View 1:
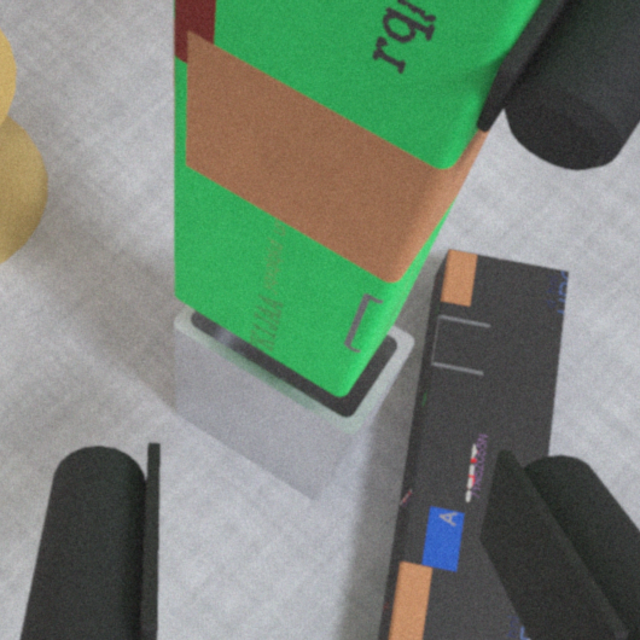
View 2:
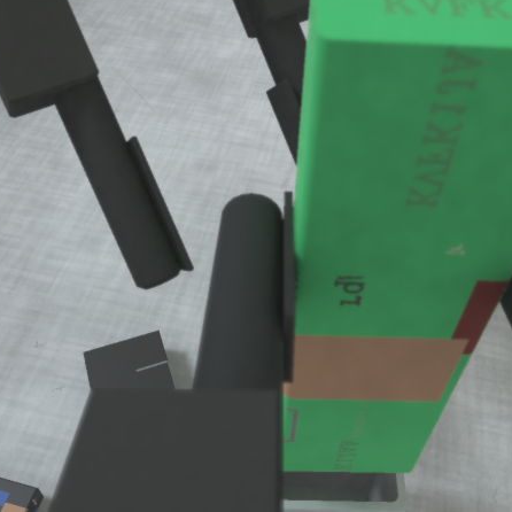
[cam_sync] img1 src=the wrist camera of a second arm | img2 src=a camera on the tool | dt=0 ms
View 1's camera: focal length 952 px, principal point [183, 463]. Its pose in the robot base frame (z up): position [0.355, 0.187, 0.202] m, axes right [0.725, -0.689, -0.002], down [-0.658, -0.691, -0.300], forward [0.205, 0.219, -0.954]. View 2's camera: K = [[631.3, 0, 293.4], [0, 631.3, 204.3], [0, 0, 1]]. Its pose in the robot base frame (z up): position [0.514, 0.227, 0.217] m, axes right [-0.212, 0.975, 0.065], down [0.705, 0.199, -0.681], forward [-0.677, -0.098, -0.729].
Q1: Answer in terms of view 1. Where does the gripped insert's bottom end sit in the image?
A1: [283, 306]
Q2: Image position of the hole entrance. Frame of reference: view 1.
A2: [293, 332]
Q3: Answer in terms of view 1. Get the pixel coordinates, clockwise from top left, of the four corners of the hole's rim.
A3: [241, 248], [401, 342], [349, 421], [186, 322]
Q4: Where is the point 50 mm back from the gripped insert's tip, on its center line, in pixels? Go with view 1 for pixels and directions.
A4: [319, 155]
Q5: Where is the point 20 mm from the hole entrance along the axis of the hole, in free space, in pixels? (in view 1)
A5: [304, 288]
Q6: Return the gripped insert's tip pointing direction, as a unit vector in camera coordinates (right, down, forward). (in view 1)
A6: [-0.01, 0.30, 0.96]
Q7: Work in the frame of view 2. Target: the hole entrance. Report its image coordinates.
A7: [331, 464]
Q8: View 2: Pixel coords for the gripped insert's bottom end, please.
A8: [343, 436]
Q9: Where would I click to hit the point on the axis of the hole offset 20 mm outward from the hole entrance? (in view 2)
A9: [338, 439]
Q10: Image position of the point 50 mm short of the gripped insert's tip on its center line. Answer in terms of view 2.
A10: [366, 352]
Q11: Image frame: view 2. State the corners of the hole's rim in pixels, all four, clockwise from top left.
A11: [267, 430], [391, 432], [399, 502], [265, 499]
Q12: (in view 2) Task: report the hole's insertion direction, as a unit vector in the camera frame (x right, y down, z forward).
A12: [-0.07, 0.68, 0.73]
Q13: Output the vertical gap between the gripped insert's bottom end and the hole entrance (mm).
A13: 14.8 mm
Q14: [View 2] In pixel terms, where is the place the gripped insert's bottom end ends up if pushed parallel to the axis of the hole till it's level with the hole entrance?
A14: [337, 455]
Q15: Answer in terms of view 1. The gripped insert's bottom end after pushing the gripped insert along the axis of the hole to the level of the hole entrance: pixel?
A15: [276, 337]
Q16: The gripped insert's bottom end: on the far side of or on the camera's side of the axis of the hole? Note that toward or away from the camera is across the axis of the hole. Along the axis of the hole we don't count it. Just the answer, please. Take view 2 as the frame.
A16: Far side
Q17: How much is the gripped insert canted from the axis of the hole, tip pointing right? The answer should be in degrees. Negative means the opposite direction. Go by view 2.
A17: 1
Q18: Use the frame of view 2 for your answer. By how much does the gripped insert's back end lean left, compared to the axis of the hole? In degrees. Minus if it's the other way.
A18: 1
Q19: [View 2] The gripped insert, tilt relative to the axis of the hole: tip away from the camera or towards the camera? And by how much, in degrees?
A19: 0 deg
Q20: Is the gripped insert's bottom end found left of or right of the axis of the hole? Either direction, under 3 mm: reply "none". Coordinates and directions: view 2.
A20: none
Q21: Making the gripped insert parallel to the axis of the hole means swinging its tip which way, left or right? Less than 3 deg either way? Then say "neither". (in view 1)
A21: neither
